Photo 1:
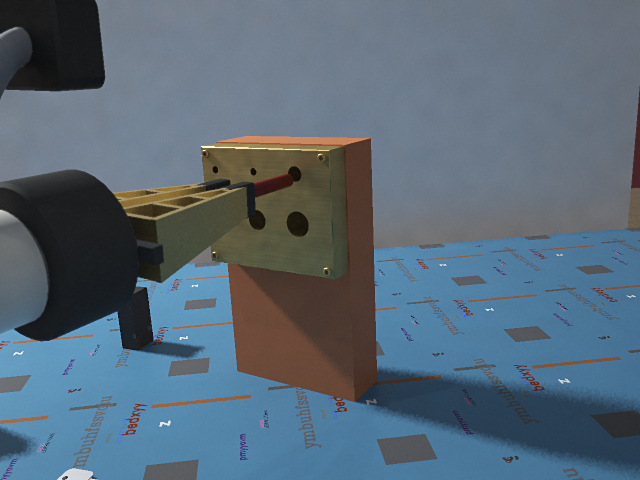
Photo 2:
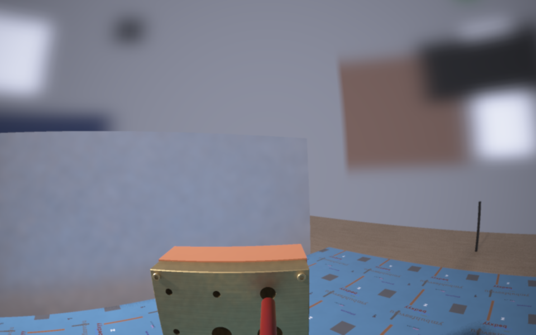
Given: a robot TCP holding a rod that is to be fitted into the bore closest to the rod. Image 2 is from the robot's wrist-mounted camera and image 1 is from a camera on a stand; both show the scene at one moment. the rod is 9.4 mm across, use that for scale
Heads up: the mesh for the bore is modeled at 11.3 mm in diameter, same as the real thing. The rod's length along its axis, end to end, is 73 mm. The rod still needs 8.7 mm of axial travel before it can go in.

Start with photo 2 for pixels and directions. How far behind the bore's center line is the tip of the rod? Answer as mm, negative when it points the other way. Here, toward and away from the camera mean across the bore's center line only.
2.8
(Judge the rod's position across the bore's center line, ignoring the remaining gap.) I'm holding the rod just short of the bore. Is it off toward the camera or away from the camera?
It's off away from the camera.
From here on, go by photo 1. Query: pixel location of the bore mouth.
(294, 174)
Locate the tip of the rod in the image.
(288, 180)
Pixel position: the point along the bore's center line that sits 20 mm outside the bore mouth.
(278, 178)
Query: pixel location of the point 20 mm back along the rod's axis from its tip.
(271, 185)
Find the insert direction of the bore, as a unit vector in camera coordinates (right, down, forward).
[0.52, -0.25, 0.82]
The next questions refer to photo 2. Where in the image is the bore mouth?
(267, 293)
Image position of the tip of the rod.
(268, 303)
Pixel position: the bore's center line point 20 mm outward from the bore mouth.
(267, 307)
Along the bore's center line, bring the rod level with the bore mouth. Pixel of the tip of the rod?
(268, 297)
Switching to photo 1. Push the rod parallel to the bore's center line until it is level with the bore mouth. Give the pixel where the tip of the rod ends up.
(295, 178)
